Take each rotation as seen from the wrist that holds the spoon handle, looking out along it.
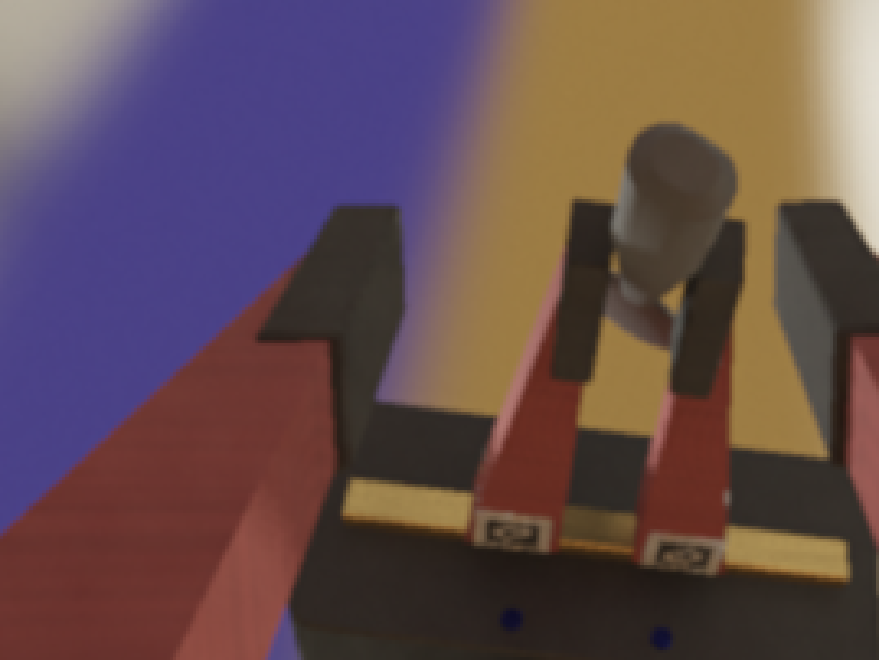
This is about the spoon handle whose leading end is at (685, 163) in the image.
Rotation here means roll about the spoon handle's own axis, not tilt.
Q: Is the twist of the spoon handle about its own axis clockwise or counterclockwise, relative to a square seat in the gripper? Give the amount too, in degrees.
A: Counterclockwise, 27°
